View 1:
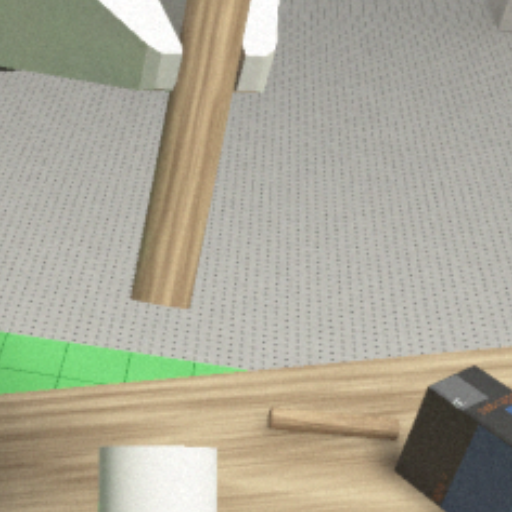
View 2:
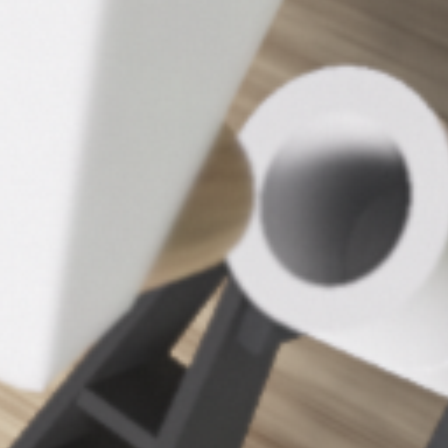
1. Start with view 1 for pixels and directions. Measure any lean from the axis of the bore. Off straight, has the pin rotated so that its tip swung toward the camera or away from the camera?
Away from the camera

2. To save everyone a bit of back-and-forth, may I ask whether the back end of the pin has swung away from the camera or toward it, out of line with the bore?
Toward

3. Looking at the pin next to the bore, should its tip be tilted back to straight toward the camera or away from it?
Its tip should be tilted back toward the camera.

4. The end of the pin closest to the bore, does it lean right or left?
It leans left.

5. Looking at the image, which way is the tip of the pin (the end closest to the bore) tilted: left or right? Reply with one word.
left

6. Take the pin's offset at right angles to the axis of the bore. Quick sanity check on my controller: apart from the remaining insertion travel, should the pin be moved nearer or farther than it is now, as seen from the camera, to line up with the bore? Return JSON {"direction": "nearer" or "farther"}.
{"direction": "farther"}
